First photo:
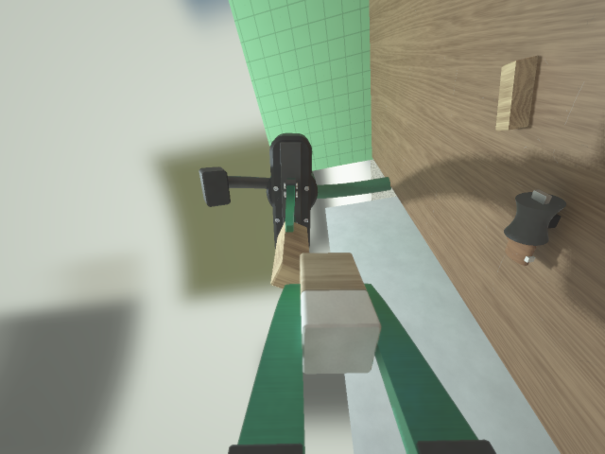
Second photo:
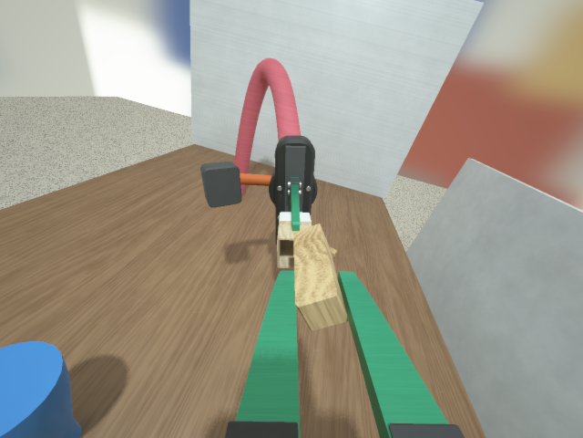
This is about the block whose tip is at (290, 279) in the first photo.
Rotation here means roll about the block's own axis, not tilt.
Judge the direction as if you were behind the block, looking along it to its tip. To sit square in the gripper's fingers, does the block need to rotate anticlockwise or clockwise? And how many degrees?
24 degrees clockwise
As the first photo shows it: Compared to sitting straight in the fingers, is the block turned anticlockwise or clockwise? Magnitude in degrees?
24 degrees clockwise
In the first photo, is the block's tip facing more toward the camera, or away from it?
toward
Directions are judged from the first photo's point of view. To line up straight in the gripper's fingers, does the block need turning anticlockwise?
yes
